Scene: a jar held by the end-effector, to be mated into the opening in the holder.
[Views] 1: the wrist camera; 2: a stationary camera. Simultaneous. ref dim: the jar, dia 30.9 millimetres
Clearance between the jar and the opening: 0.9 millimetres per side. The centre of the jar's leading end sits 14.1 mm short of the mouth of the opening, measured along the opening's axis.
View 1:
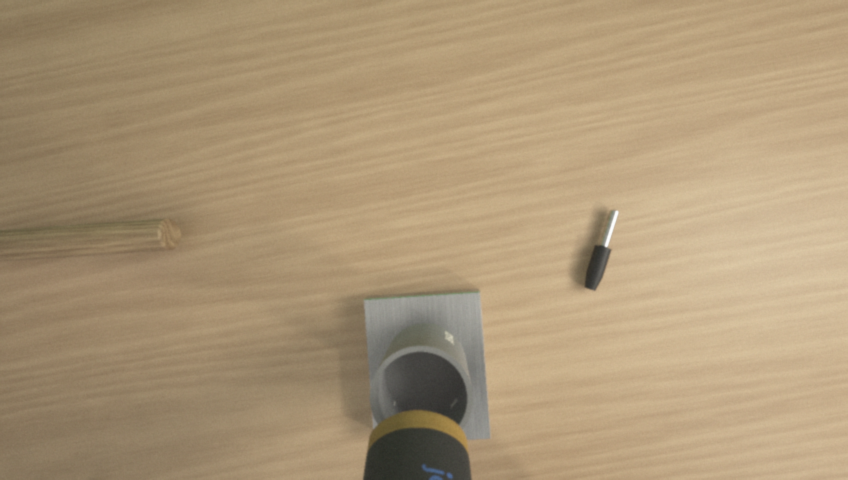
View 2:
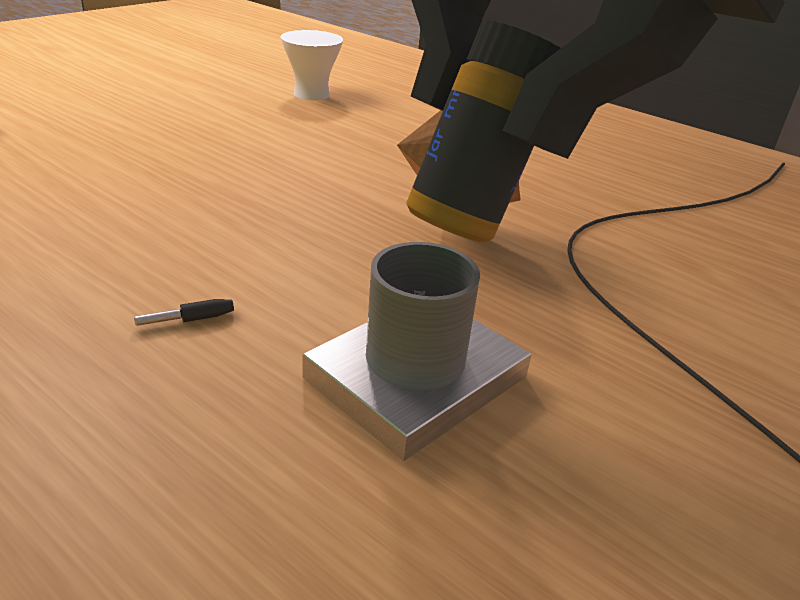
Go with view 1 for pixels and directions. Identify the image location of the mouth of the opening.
x=421, y=397
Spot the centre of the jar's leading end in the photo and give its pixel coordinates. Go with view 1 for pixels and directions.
x=417, y=440
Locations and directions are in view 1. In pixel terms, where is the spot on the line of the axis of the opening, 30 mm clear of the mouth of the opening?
x=415, y=442
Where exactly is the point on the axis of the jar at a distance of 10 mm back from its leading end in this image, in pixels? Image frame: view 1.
x=417, y=471
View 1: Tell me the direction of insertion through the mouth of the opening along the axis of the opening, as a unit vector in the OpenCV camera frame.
[0.05, 0.00, 1.00]
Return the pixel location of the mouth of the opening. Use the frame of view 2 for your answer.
x=425, y=269
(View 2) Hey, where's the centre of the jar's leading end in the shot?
x=447, y=226
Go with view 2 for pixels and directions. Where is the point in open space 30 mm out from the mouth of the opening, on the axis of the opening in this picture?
x=434, y=186
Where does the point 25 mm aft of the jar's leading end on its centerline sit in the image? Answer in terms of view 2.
x=477, y=154
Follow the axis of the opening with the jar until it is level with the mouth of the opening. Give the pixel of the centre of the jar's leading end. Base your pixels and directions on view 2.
x=442, y=262
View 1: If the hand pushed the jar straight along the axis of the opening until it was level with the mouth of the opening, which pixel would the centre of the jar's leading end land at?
x=420, y=419
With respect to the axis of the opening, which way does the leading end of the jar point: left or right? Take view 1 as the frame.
left
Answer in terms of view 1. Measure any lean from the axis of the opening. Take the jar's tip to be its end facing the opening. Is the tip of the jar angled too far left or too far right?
Too far left
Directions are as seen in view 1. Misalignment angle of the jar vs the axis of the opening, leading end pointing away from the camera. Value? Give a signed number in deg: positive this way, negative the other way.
-25
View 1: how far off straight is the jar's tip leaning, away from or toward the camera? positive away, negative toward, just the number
-25°
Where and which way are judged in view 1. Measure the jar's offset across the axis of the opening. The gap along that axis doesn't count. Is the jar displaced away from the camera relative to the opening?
Yes
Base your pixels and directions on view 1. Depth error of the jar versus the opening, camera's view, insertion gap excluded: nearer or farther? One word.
farther
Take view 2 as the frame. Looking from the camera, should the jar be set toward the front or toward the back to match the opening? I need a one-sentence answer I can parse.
It should be set toward the front.
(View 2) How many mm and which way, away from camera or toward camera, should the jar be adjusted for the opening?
5.3 mm toward the camera.
